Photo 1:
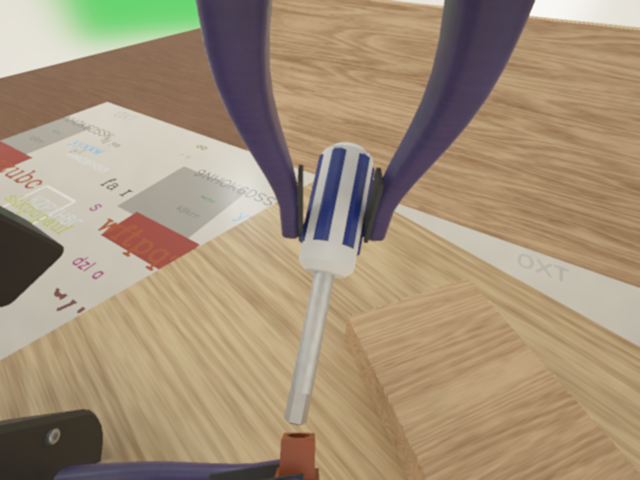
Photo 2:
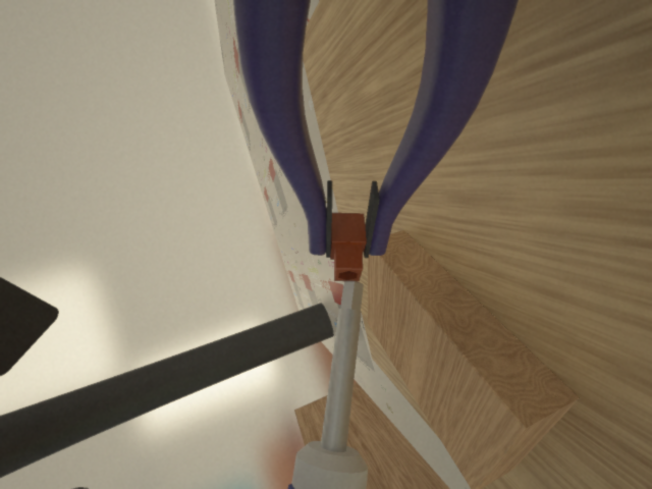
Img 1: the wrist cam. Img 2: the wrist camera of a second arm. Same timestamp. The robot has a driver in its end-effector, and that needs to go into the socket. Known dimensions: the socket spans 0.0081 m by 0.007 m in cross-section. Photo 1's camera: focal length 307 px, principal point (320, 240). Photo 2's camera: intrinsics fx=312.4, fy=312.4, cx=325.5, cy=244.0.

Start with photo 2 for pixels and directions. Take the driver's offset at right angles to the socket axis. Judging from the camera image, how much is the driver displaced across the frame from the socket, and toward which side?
1.9 mm toward the right
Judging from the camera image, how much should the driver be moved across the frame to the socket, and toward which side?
1.9 mm toward the left
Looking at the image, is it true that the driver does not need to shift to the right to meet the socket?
Yes
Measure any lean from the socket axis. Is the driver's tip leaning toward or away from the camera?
It's leaning toward the camera.
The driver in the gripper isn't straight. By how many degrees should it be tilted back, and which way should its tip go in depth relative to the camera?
10°, tip away from the camera
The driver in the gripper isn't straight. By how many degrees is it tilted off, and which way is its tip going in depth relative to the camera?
10°, tip toward the camera
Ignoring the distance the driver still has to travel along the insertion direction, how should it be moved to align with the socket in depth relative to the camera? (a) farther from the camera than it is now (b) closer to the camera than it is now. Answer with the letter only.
a
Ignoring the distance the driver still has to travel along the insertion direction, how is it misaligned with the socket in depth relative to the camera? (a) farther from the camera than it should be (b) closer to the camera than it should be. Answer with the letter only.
b
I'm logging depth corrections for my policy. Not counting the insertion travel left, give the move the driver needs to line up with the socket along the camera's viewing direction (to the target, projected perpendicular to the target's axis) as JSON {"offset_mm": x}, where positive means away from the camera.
{"offset_mm": 1.3}
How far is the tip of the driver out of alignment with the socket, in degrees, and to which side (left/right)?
9 degrees, right
